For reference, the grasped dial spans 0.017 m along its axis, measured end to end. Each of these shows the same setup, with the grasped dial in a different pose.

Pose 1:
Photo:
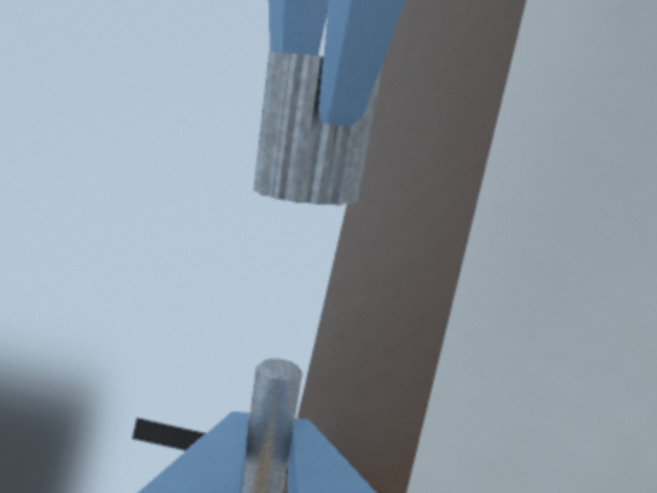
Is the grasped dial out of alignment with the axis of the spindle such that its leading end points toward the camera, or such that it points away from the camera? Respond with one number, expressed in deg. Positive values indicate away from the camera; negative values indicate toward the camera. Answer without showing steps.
0
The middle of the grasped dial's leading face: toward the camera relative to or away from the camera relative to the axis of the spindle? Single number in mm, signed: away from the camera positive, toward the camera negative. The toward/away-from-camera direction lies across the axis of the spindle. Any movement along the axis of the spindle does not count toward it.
+0.1
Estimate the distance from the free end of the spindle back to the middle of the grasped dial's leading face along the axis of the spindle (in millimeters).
26.2

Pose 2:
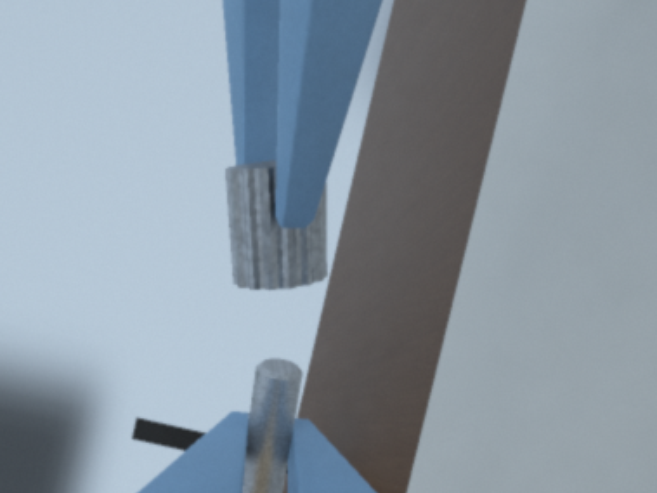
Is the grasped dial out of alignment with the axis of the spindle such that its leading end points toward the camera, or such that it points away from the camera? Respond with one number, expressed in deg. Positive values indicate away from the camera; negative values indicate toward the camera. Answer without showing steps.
-3
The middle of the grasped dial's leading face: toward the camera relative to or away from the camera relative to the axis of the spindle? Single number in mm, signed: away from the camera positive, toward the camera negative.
+5.2
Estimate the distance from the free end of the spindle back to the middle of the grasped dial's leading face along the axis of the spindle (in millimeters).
12.5

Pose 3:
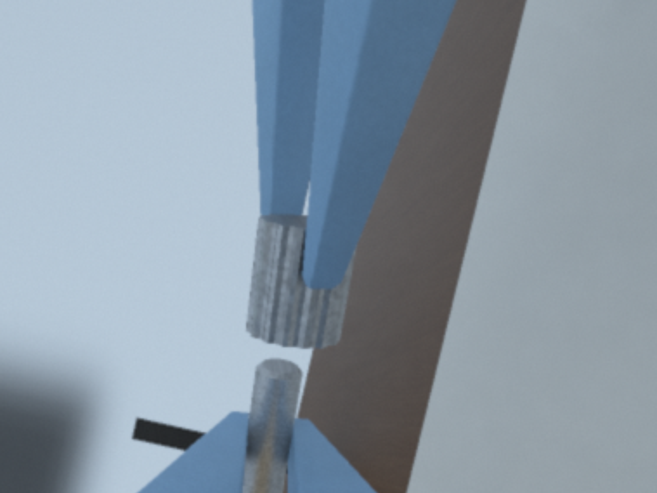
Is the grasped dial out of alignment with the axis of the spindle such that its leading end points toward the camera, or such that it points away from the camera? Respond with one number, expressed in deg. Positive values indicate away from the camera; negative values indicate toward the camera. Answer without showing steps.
-3
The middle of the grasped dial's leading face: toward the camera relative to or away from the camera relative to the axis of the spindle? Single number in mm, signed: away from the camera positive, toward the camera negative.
+0.3
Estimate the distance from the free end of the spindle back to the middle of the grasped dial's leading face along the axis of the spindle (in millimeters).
5.4

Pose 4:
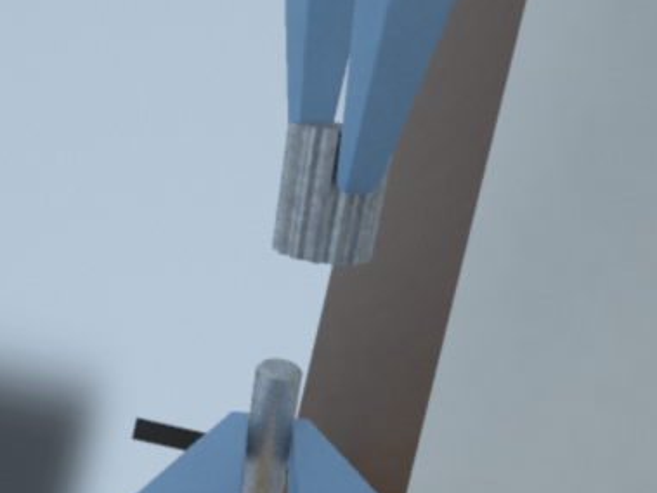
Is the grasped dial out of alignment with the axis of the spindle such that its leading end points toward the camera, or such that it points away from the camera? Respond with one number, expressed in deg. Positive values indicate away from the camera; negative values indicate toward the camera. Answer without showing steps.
0
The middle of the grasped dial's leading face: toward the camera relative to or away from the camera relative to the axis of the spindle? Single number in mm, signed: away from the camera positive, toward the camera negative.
+1.7
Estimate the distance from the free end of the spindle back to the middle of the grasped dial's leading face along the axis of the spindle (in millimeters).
18.2

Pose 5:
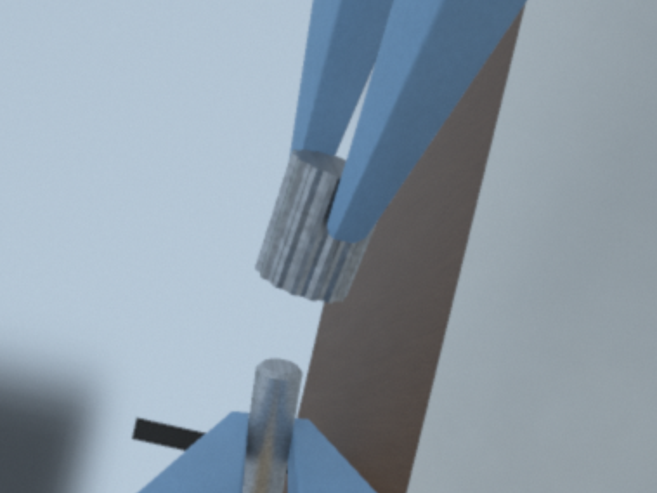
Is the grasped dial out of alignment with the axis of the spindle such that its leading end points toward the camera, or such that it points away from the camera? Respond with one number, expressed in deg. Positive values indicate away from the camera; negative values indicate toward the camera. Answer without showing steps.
+4
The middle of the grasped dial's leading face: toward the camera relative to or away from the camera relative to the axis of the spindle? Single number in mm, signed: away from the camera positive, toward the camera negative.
+2.0
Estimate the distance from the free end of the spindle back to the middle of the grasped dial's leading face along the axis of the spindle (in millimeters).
13.5

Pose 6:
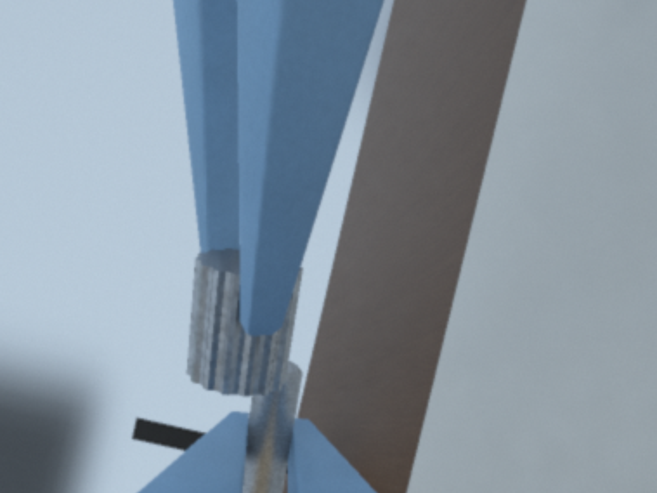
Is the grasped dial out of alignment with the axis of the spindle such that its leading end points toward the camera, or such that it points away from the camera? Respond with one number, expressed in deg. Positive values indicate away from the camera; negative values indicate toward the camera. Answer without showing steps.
0
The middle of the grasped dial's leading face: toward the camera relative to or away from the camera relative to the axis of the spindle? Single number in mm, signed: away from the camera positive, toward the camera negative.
-9.5
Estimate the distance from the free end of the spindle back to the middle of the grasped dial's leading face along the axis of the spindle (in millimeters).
1.3

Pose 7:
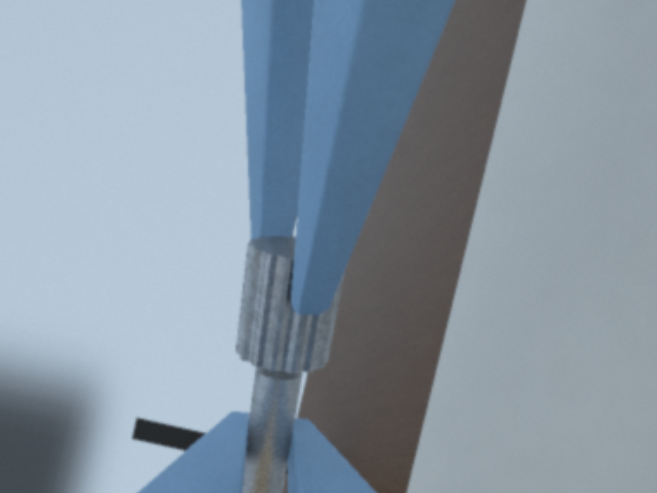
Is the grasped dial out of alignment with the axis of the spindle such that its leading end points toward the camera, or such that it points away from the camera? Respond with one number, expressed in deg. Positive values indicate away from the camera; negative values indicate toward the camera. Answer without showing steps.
0
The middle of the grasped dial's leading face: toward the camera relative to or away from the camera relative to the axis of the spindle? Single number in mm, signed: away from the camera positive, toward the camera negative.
0.0
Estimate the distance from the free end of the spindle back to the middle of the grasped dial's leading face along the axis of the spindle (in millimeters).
1.8

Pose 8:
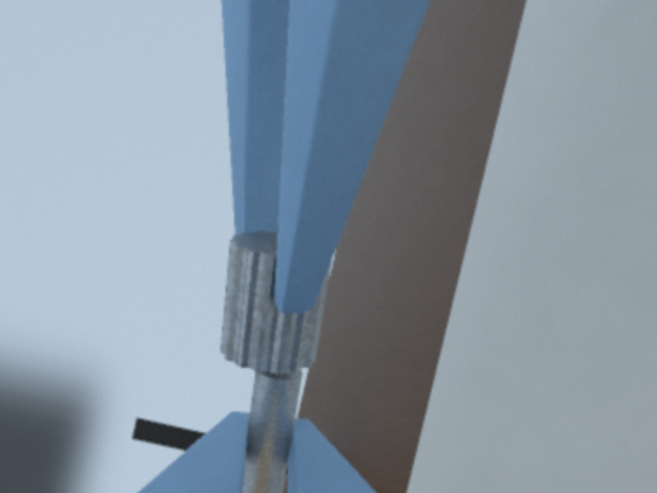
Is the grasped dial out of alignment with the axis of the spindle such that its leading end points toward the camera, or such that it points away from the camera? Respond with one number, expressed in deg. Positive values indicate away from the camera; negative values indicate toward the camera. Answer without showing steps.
+1
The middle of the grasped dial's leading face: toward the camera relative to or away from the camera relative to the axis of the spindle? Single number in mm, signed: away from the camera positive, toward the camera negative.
-3.4
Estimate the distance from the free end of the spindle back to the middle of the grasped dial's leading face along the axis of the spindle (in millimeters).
2.9
